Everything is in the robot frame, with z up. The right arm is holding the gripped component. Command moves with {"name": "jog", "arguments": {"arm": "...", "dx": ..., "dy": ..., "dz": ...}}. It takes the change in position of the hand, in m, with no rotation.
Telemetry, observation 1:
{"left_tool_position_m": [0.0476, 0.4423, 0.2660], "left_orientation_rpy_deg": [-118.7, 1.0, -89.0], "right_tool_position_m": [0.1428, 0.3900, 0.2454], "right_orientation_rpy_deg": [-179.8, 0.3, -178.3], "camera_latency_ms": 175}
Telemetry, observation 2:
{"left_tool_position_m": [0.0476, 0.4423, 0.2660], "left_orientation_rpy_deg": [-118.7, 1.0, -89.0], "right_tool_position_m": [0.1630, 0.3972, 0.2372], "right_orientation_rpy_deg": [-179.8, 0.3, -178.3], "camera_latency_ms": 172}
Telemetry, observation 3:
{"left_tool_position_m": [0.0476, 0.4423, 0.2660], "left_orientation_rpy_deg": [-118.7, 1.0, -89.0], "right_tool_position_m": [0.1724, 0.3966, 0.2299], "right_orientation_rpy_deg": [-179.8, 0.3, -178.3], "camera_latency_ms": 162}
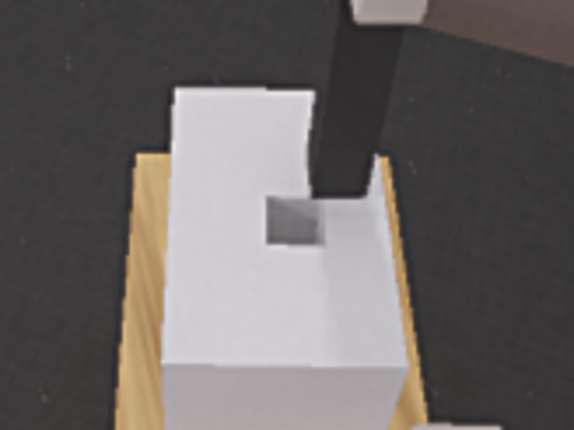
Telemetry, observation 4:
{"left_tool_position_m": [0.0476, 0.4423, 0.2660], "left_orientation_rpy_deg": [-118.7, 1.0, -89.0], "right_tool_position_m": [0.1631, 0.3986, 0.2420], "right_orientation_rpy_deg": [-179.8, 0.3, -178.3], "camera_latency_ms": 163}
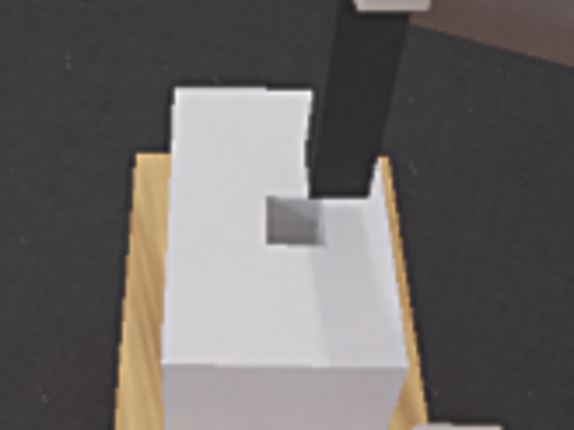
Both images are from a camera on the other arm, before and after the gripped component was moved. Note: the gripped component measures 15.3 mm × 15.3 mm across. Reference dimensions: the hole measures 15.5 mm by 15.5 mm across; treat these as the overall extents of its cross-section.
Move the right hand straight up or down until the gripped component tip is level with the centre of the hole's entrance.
{"name": "jog", "arguments": {"arm": "right", "dx": 0.0000, "dy": 0.0000, "dz": -0.0140}}
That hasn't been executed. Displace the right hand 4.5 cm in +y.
{"name": "jog", "arguments": {"arm": "right", "dx": 0.0000, "dy": 0.0450, "dz": 0.0000}}
